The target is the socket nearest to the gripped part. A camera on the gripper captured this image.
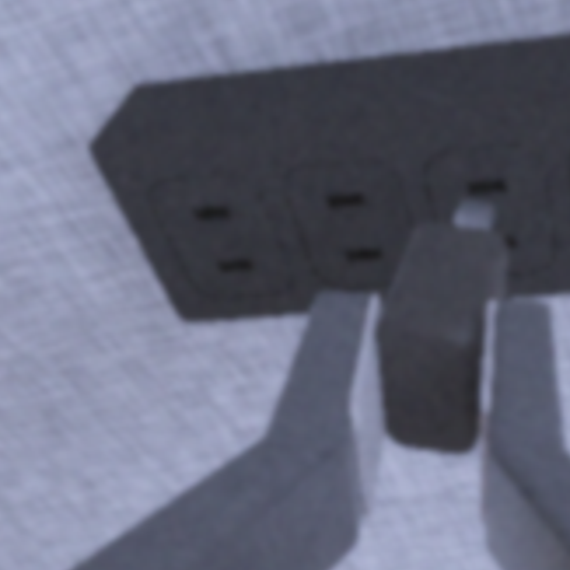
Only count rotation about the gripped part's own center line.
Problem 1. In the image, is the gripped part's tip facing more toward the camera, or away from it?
Away
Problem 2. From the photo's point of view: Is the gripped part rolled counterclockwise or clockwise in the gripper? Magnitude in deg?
0°
